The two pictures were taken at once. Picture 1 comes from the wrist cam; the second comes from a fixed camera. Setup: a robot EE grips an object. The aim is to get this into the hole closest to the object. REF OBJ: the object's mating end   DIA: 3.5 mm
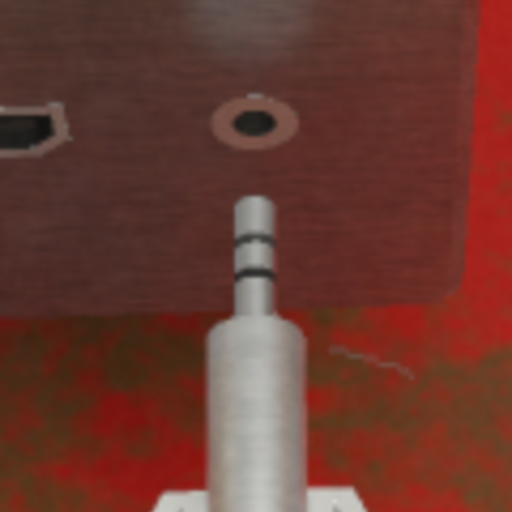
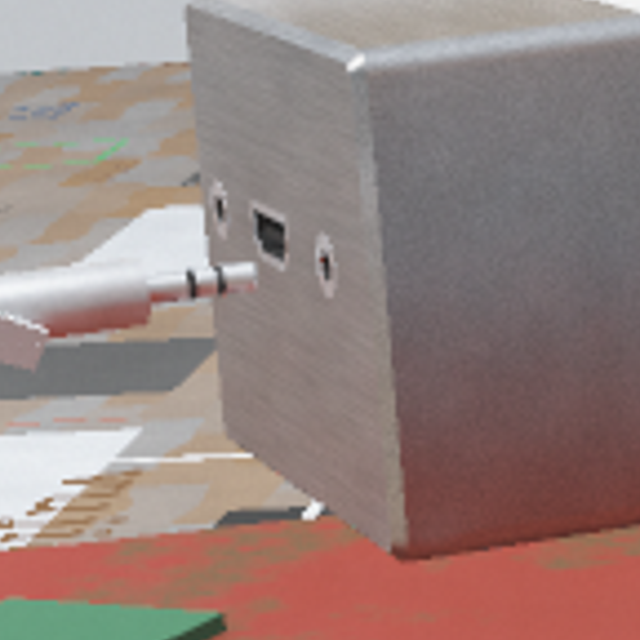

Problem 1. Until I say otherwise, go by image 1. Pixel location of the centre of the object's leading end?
(254, 203)
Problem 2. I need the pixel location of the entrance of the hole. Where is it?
(254, 123)
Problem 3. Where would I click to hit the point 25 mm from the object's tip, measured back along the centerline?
(256, 456)
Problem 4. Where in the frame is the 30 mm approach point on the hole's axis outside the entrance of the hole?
(257, 417)
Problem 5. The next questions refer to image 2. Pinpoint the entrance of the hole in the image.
(326, 266)
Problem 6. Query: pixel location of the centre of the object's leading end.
(255, 275)
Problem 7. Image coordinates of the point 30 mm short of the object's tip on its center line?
(8, 309)
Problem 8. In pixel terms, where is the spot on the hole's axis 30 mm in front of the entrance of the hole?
(81, 299)
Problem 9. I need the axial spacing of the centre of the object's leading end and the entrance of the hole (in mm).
9 mm
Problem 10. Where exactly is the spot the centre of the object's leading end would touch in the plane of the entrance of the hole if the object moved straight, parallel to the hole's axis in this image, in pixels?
(326, 265)
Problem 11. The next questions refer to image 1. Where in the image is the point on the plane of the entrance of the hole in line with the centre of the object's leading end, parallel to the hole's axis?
(253, 123)
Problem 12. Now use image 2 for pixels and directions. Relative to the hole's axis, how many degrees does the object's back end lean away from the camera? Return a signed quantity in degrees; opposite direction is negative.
0
